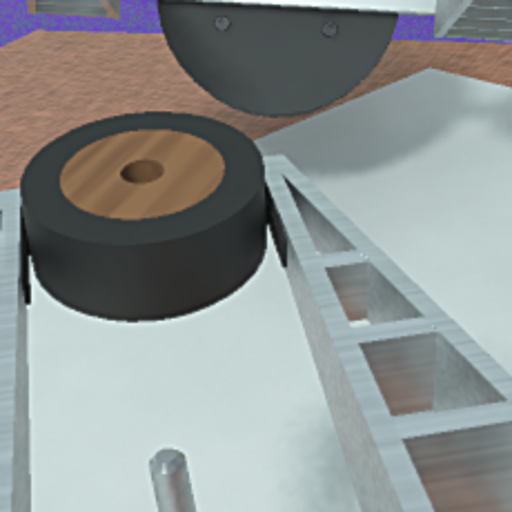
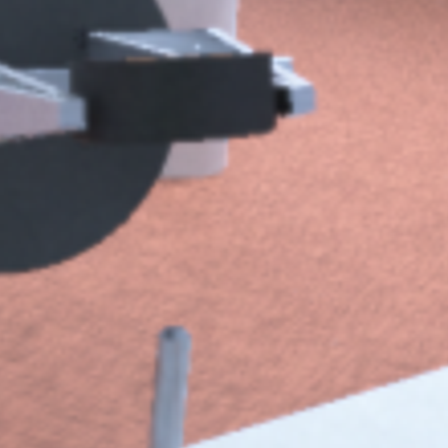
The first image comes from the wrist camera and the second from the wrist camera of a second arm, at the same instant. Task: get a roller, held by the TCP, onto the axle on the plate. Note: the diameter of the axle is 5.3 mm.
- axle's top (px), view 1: [165, 455]
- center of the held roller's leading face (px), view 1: [150, 248]
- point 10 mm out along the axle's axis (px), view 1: [153, 394]
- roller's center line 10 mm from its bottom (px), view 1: [143, 185]
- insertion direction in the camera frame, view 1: [0.16, 0.93, 0.33]
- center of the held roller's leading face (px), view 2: [174, 136]
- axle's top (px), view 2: [175, 328]
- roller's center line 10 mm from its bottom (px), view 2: [171, 70]
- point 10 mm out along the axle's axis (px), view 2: [180, 264]
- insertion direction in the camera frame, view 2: [-0.08, 0.99, 0.07]
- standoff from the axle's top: 30 mm
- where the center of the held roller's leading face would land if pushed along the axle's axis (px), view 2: [157, 333]
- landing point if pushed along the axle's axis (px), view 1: [188, 439]
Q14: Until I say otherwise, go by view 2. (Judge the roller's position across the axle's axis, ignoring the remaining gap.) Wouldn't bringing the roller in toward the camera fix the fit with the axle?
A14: No
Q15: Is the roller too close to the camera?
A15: Yes.
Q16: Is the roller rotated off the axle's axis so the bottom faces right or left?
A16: right
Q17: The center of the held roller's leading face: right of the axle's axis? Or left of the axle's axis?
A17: left
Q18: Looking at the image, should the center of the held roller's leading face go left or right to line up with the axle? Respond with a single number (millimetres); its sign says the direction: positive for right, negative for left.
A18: 3
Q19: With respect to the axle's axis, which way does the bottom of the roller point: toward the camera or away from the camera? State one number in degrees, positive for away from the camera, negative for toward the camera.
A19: -8
